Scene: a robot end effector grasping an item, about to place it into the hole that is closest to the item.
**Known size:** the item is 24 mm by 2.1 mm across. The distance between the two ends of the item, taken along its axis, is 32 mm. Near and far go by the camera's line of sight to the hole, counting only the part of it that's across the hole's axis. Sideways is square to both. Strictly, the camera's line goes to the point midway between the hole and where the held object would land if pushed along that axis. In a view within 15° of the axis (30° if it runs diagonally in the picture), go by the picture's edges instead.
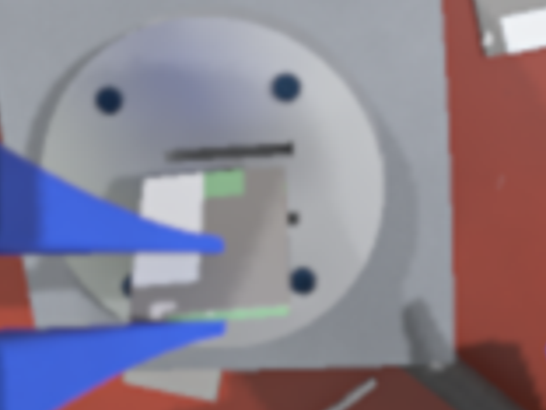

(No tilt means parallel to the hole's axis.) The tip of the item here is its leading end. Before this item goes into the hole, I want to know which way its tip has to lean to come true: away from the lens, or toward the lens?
Away from the lens

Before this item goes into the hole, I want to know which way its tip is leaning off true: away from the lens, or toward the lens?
Toward the lens

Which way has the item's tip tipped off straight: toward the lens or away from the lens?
Toward the lens, by 18°.

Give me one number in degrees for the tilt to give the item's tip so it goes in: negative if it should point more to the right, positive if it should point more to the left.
-17°
